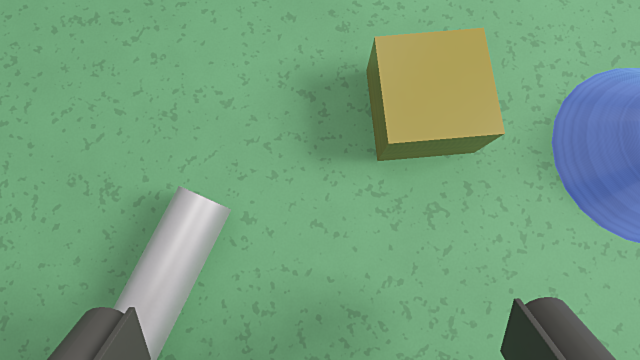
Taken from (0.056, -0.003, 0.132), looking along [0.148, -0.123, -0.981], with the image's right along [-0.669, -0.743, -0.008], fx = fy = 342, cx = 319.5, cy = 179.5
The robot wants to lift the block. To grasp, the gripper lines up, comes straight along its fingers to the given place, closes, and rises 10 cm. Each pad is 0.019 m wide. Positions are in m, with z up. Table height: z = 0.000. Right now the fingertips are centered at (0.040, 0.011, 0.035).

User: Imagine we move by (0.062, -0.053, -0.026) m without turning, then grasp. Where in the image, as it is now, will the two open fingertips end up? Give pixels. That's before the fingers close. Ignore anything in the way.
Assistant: (195, 91) and (444, 84)

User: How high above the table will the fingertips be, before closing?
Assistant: 0.009 m

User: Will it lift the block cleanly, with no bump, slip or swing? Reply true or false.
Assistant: false
